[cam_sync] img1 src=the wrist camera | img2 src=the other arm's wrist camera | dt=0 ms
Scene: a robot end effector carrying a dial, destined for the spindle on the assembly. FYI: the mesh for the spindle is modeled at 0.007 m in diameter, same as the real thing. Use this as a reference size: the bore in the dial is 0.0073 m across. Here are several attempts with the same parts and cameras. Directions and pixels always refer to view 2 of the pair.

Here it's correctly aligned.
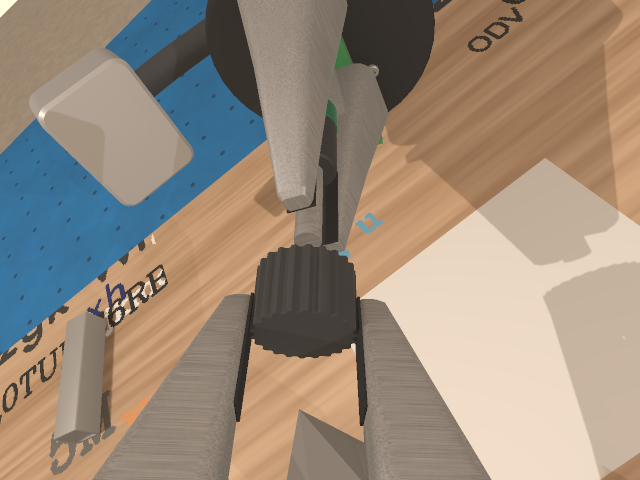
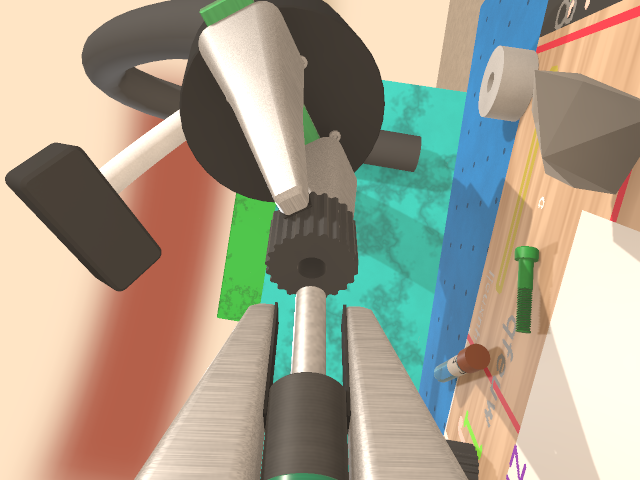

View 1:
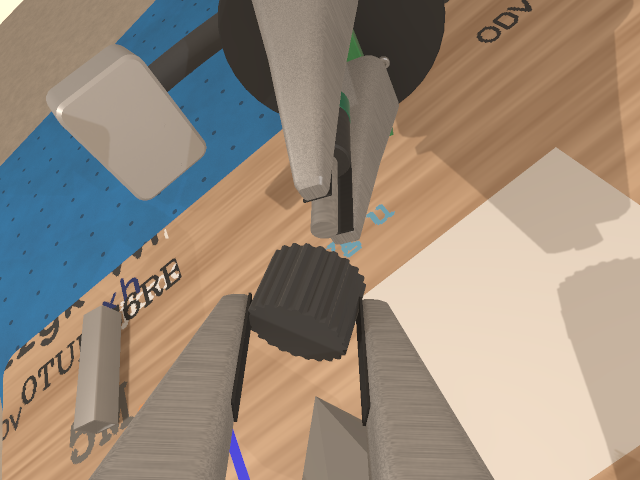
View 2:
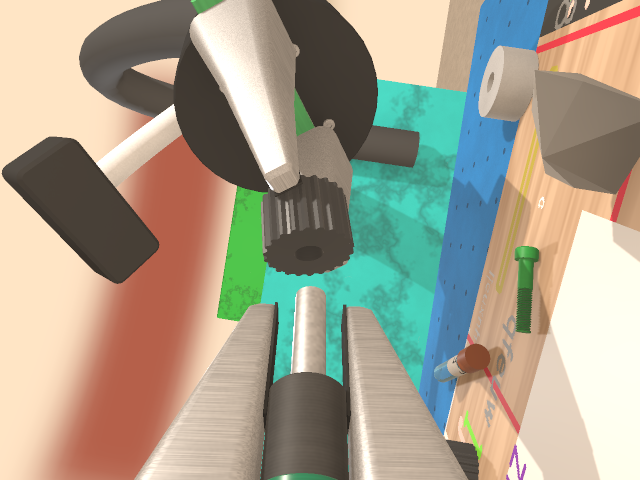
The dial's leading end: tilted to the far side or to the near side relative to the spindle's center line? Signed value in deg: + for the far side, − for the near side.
+15
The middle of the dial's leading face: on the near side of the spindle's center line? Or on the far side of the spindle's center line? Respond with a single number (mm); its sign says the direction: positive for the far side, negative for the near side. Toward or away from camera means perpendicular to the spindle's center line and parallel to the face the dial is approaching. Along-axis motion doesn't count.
-1.0

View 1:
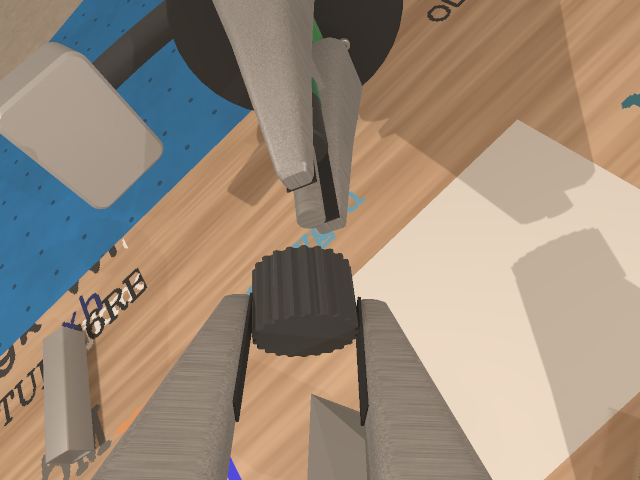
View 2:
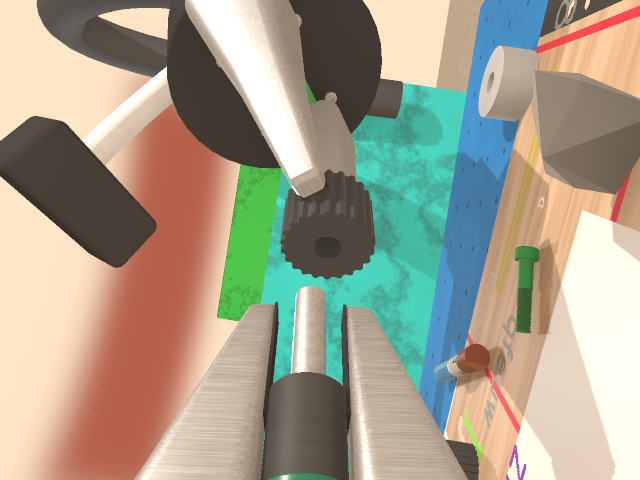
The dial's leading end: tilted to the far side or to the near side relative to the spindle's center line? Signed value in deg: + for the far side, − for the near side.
+2
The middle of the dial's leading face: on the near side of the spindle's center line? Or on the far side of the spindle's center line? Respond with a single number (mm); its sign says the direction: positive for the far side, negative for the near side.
-5.2

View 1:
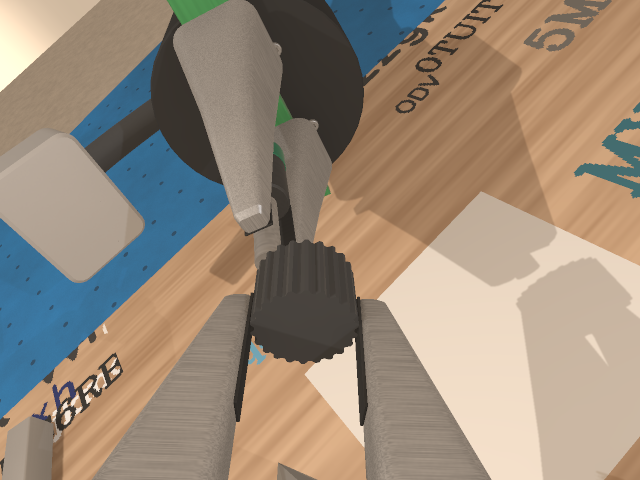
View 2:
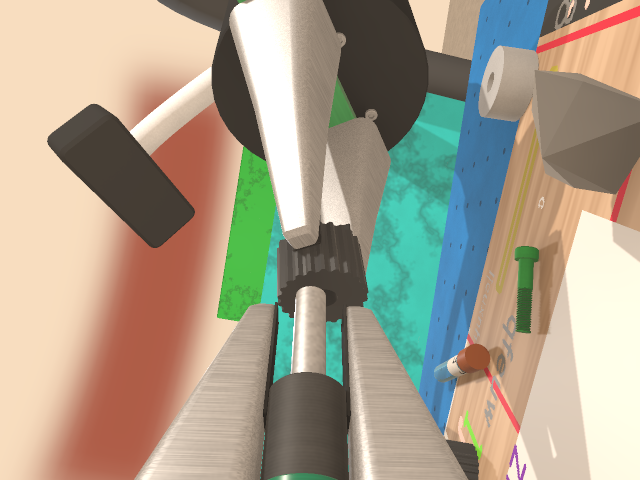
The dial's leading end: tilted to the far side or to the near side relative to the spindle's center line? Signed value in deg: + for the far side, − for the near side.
+5
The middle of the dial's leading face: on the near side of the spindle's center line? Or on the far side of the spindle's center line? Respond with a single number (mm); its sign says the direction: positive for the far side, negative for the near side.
+7.8

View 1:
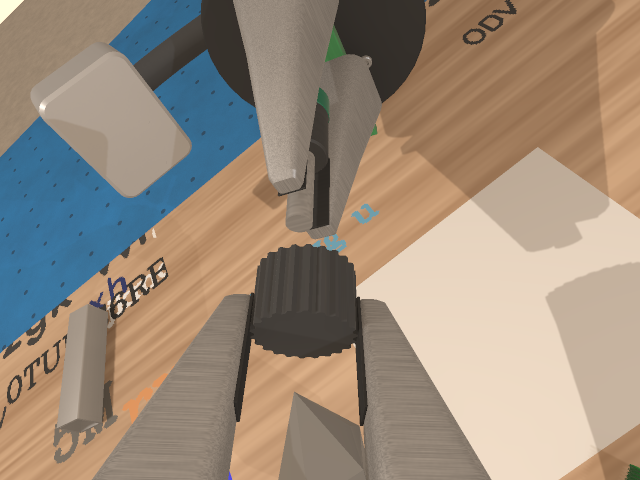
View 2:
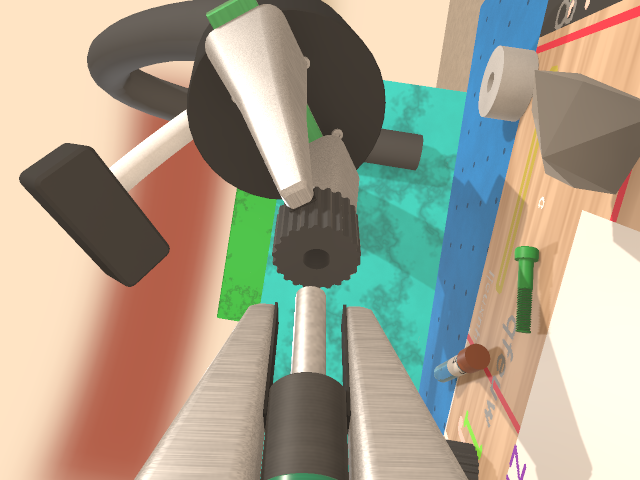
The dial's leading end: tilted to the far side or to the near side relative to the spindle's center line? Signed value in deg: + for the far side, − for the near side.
0
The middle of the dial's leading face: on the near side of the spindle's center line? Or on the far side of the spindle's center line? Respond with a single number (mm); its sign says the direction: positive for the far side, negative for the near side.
+2.2
